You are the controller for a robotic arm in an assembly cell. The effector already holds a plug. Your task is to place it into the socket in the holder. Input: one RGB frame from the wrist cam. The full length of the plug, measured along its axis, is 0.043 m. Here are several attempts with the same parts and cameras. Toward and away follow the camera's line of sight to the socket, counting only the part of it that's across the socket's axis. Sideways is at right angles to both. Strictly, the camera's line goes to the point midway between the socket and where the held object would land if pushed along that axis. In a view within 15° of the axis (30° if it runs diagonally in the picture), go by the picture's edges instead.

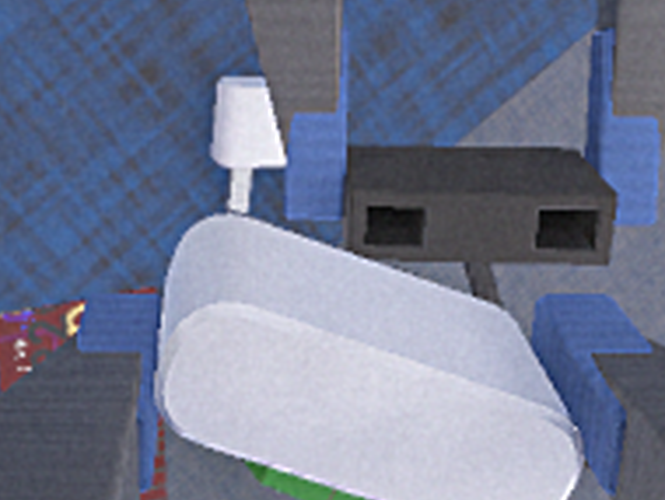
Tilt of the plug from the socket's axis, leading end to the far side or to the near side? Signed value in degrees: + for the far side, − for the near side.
-2

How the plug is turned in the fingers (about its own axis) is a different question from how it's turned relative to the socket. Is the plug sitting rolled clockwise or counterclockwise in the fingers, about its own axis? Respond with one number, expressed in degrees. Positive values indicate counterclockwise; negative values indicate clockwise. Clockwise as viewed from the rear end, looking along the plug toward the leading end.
-20

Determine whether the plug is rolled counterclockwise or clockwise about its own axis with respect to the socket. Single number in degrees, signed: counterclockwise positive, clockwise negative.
-20

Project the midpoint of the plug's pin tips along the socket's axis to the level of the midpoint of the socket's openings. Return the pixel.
(327, 235)

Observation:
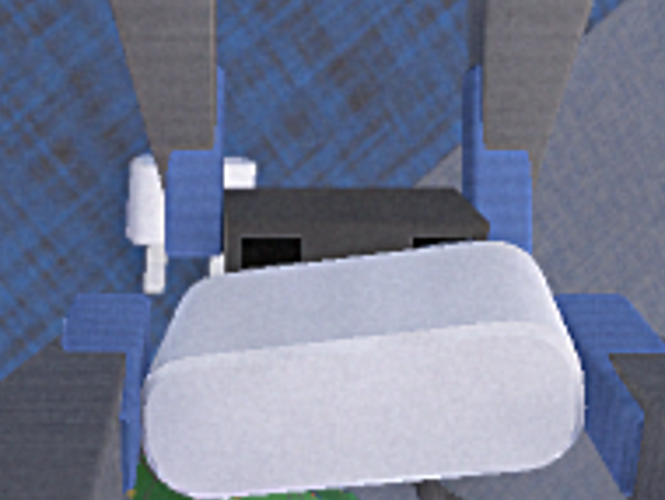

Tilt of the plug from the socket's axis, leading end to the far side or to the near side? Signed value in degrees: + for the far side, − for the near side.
0

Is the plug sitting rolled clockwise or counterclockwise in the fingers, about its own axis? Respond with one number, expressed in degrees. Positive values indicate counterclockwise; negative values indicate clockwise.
10

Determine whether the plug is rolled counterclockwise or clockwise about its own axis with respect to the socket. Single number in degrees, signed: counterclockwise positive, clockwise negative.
10

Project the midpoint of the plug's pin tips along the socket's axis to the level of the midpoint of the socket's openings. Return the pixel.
(353, 255)

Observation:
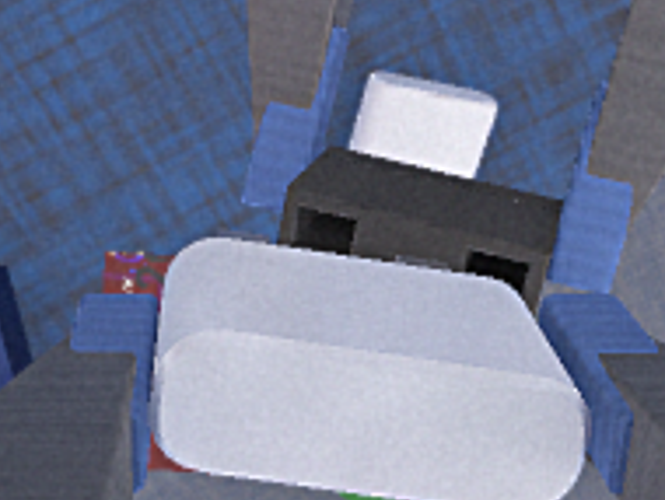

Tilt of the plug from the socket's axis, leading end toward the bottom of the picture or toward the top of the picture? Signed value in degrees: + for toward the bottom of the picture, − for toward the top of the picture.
-1

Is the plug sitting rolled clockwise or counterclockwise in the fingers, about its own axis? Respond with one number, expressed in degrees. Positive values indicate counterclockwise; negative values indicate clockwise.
-9

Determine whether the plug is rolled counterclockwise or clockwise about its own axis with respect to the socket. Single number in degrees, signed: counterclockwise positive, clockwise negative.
0

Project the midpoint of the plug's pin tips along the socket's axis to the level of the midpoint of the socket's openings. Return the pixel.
(342, 242)

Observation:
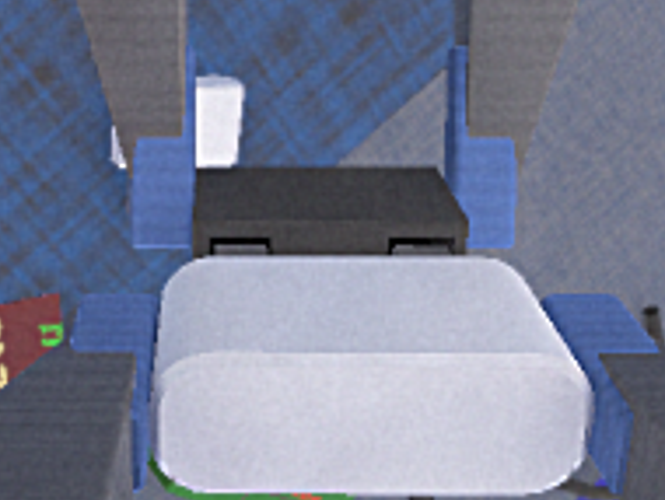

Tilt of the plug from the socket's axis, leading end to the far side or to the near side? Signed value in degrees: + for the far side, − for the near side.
0

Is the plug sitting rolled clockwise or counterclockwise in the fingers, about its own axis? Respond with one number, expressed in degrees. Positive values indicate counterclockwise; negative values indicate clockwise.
0

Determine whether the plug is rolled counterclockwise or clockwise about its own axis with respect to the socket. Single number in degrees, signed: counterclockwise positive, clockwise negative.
0

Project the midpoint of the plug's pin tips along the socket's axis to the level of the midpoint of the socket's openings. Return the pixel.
(329, 258)

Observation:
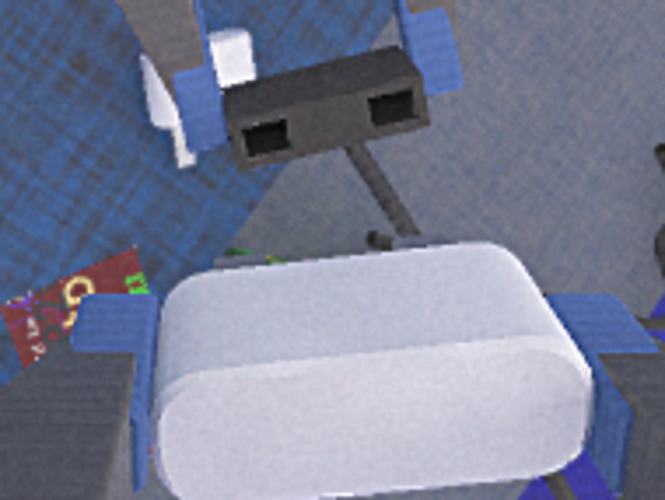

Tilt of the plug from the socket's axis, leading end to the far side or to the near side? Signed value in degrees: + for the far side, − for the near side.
2

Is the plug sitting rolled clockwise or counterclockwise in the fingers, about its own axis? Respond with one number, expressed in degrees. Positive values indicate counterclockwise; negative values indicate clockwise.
7

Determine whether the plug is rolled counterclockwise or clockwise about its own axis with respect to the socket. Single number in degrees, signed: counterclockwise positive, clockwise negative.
-6

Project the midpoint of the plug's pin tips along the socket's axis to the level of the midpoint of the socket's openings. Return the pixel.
(285, 127)

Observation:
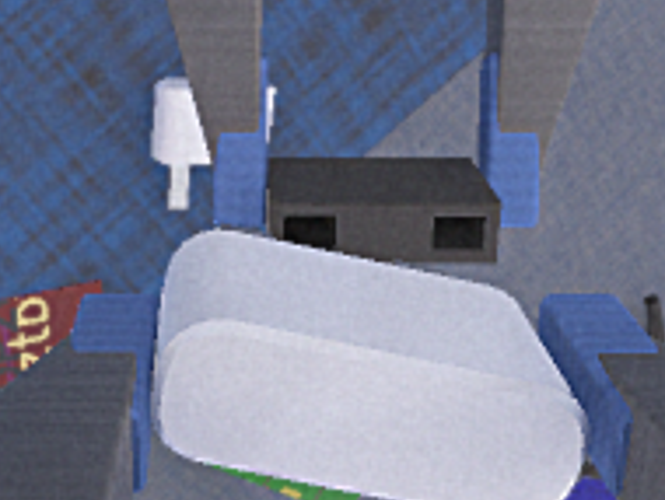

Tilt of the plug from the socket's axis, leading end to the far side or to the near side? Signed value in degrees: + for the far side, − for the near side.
0

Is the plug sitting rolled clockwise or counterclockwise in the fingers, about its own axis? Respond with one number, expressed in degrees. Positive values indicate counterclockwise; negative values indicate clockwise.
-13

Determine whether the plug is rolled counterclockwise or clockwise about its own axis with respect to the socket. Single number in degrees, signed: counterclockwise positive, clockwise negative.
-13

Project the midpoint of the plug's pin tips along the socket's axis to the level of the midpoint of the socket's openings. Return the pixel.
(312, 191)

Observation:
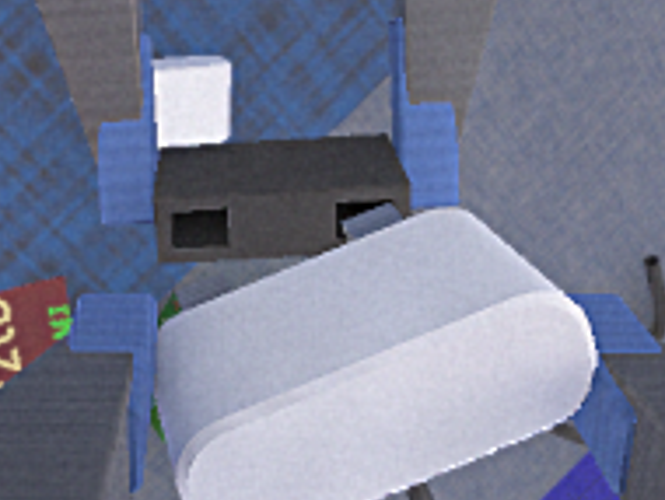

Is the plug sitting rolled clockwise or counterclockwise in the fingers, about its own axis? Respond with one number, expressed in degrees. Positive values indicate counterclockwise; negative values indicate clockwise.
21

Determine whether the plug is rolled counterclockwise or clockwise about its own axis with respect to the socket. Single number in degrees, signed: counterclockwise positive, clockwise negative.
17

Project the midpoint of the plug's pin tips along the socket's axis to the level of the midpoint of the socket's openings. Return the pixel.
(281, 226)

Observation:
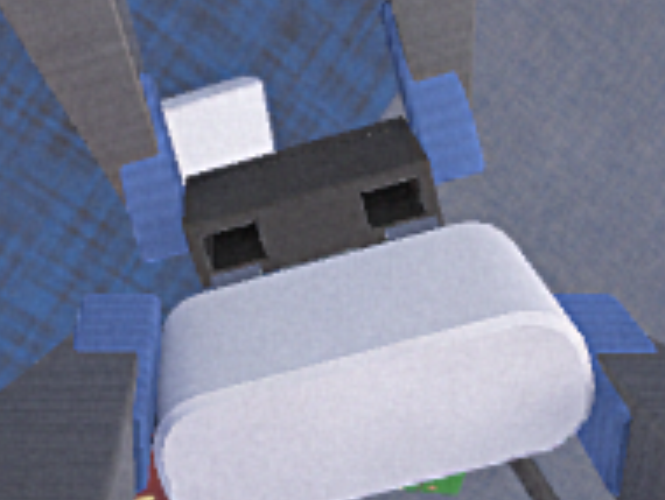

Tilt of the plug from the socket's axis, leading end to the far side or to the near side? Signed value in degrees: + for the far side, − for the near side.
0

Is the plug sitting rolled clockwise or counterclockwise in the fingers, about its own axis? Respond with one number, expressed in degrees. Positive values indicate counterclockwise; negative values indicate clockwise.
16

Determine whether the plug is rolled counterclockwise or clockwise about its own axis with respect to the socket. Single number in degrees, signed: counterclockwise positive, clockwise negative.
0

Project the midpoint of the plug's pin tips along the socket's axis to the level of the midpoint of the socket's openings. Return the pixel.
(316, 224)
